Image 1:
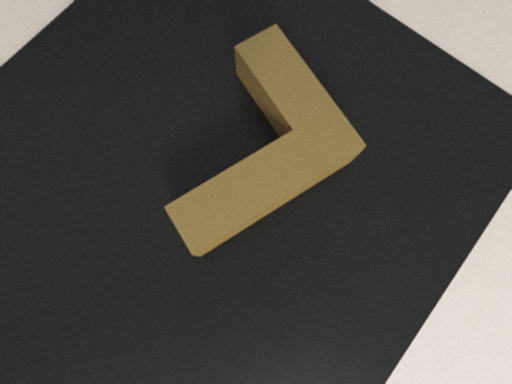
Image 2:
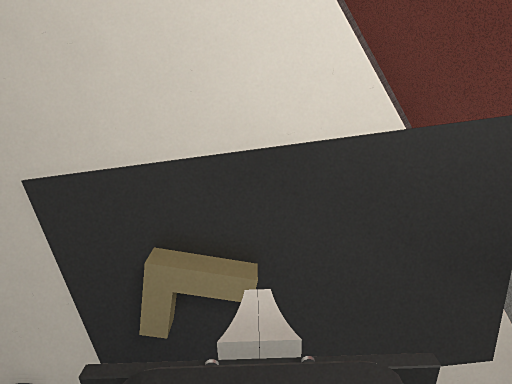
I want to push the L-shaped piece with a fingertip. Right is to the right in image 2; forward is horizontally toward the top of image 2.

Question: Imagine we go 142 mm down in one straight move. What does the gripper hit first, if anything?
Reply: The table
